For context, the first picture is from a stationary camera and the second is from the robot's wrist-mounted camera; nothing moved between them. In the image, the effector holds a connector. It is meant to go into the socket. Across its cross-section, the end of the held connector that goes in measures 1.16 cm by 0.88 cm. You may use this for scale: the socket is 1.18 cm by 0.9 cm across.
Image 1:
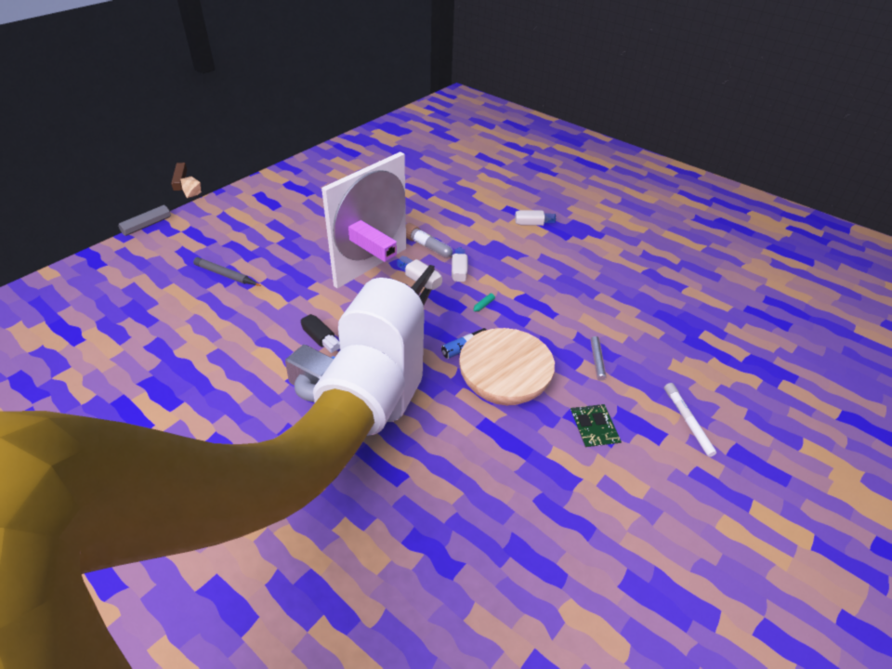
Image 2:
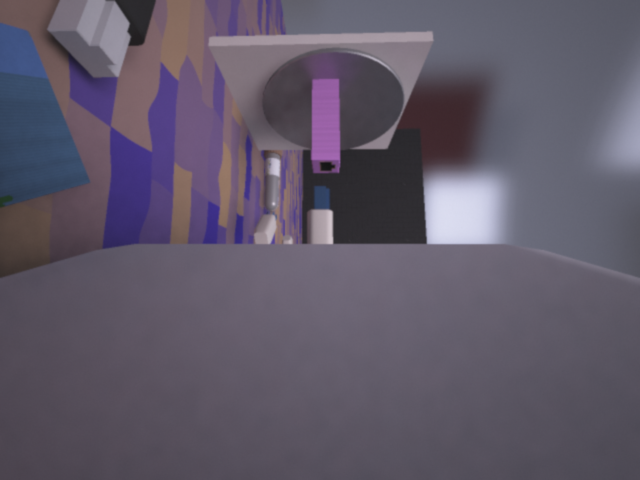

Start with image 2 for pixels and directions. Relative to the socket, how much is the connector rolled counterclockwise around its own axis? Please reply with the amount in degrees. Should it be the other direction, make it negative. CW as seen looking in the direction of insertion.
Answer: -1
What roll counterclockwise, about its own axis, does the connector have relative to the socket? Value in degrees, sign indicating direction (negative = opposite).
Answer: -1
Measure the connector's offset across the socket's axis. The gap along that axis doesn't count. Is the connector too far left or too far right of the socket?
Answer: left
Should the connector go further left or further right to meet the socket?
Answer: right
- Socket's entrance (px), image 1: (390, 251)
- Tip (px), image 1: (401, 260)
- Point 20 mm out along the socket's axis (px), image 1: (404, 260)
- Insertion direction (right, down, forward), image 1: [-0.73, -0.49, 0.48]
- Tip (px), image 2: (320, 189)
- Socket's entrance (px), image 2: (325, 166)
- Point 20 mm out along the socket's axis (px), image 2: (326, 197)
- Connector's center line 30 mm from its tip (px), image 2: (320, 238)
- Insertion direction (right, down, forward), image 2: [0.00, -0.98, 0.19]
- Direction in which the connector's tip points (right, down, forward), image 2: [0.00, -0.98, 0.19]
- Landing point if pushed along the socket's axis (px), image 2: (320, 166)
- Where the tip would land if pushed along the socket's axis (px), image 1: (390, 254)
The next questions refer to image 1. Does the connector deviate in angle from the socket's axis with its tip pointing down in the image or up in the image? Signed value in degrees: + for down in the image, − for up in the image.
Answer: 0
